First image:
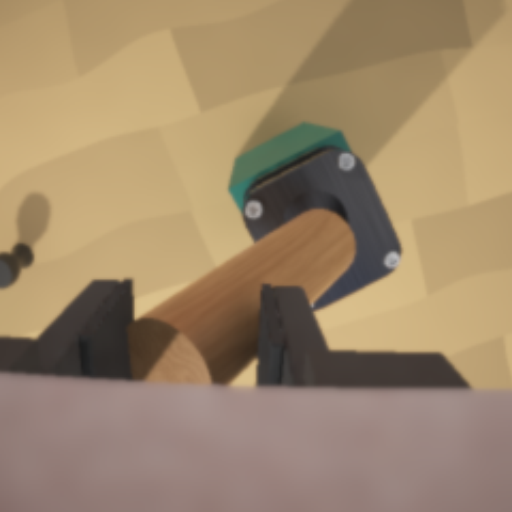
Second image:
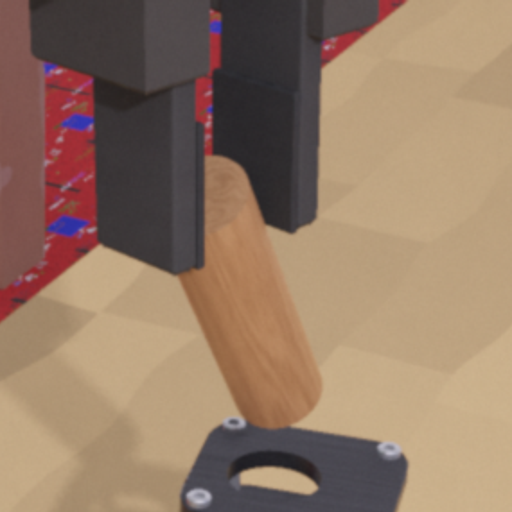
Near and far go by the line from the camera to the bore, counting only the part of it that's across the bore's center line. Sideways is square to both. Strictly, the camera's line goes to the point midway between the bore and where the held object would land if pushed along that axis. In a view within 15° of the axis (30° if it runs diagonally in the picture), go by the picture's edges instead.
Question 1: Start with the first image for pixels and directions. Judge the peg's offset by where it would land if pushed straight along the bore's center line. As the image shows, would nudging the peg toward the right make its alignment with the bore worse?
No

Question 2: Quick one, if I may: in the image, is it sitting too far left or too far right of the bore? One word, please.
left

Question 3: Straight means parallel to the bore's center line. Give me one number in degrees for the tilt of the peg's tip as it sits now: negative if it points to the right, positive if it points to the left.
-29°

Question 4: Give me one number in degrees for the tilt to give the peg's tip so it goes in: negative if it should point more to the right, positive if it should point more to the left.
+29°
